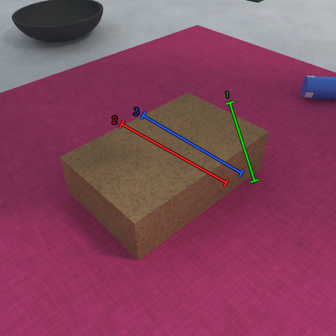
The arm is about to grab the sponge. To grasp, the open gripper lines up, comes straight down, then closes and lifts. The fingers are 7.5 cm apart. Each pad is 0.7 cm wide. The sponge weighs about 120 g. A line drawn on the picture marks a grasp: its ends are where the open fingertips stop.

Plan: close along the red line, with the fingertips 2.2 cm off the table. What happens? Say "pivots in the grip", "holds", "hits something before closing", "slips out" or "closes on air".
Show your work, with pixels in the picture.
Open fingertips: (121, 124) and (226, 182)
Way in: clear.
The fingers overlap it by 0.4 cm from their tips.
Width at the pads: 6.0 cm
Once gripped, the pads press on it head-on.
Weight: about 120 g
Center of mass: (167, 163), 0.1 cm horizontally from the middle of where it's gripped
The pads can hold that.
Answer: holds
